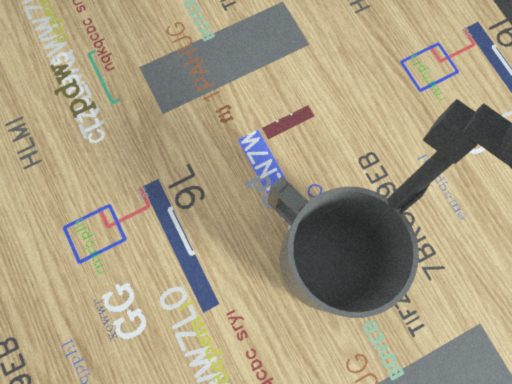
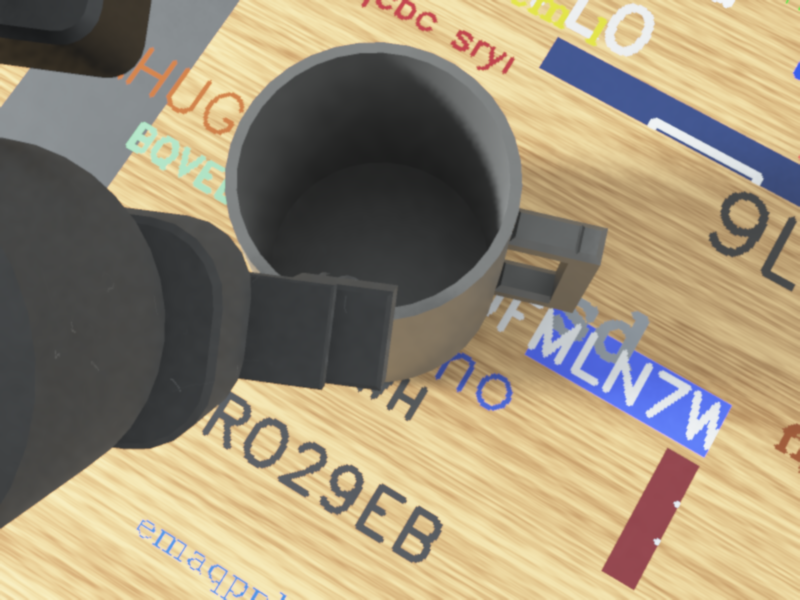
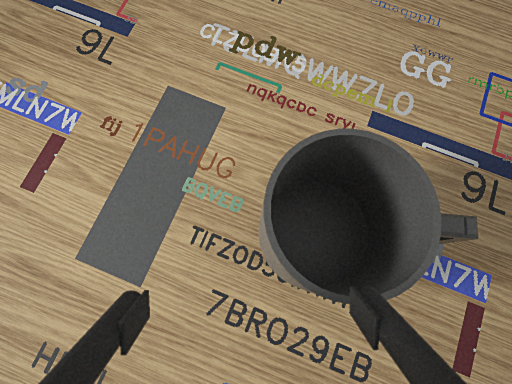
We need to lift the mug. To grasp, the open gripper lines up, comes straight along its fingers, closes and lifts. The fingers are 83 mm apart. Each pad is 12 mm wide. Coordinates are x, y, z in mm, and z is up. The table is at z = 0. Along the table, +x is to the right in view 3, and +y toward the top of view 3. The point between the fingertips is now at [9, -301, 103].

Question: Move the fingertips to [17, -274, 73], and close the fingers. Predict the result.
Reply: It's held firmly, and lifts cleanly.
